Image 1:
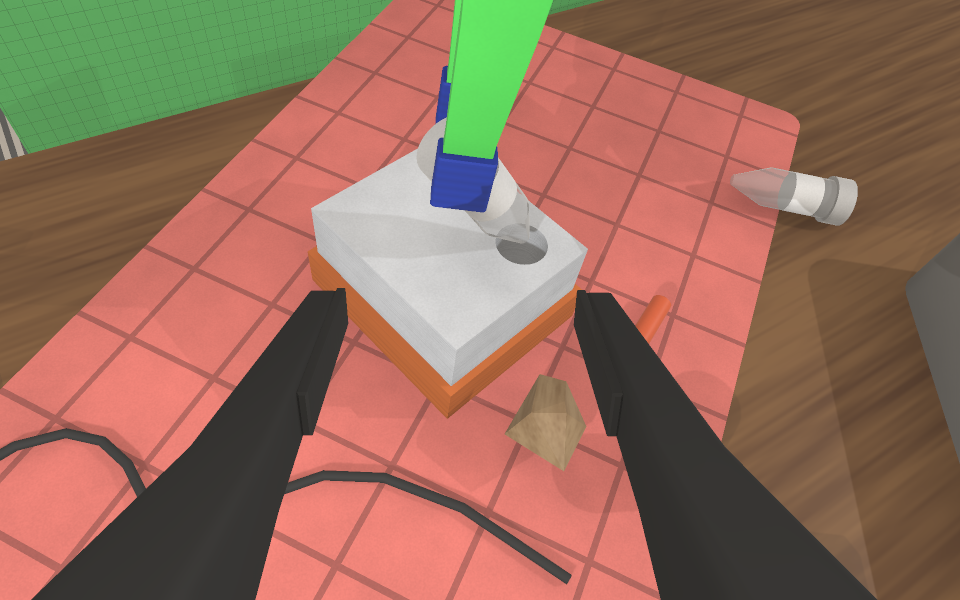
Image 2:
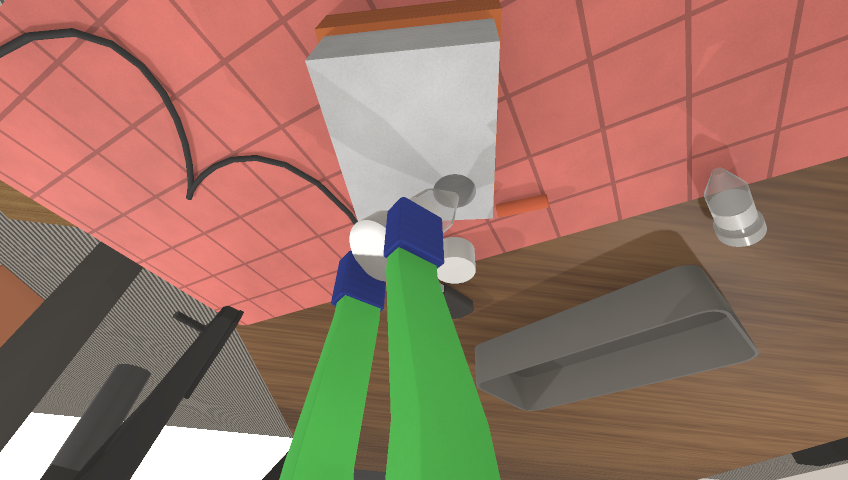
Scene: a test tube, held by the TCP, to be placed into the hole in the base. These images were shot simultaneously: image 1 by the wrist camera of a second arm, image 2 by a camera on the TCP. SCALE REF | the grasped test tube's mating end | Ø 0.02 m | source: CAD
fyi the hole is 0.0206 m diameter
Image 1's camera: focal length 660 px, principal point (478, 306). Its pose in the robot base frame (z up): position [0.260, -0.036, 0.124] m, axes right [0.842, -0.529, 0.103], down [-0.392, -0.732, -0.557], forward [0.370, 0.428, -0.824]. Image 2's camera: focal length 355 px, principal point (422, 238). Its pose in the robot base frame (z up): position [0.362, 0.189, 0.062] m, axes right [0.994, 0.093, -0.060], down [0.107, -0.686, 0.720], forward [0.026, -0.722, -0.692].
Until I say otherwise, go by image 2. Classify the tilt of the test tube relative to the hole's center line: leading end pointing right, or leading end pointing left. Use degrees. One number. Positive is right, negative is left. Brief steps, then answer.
Leading end at (454, 197)
50 mm back along its center line: (390, 241)
If it were straight, that would be at (454, 282)
The difference has a component of 62.8 px left
At about 2.67 px/mm, that's 62.8 / 2.67 = 23.5 mm
Its rear end leans asin(23.5 / 50) = 28° that way, so its leading end points right
Answer: +28
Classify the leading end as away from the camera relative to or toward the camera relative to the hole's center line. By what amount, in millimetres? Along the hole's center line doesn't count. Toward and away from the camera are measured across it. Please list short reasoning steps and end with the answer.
Image 2: leading end at (454, 197), hole at (454, 191)
Image 1: leading end at (523, 237), hole at (521, 243)
Let g be the gap along the axis, d the offset away from image 2's camera, and s the offset to the right in image 2
s ≈ -0.1 mm
In image 2 it looks 2.5 mm out along the axis: 0.62 g + 0.78 d = 2.5
In image 1 it looks 2.3 mm out along the axis: 0.65 g - 0.44 d + 0.62 s = 2.3
Solving: g = 3.8 mm, d = 0.2 mm
Answer: Away, 0.2 mm
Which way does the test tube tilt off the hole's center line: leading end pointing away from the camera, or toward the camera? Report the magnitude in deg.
Away, 19°
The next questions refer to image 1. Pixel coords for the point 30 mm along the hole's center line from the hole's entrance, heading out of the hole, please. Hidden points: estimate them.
(535, 189)
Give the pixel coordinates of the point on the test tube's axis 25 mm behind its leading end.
(495, 202)
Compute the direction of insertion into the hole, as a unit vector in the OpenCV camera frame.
[-0.10, 0.56, 0.82]
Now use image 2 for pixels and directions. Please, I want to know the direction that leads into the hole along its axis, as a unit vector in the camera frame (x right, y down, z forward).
[0.06, -0.72, 0.69]
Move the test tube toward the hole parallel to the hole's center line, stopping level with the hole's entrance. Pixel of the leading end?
(454, 192)
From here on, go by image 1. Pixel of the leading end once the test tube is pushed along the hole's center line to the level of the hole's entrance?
(521, 244)
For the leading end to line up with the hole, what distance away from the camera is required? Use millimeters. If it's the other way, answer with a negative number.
+0.2
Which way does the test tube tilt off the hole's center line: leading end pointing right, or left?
Right
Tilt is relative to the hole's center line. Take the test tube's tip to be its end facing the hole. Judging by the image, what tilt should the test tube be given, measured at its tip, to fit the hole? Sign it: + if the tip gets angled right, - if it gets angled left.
-30°
